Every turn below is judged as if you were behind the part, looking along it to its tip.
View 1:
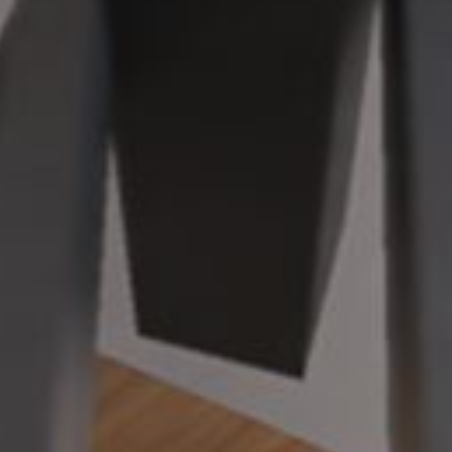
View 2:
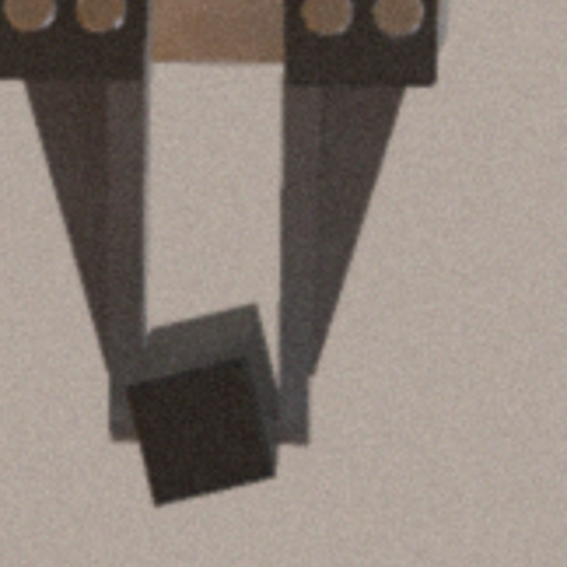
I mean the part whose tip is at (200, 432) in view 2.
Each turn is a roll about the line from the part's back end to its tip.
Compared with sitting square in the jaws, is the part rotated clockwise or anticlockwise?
clockwise
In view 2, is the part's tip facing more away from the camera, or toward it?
toward
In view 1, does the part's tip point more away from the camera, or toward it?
away
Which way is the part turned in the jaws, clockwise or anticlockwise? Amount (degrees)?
14° clockwise
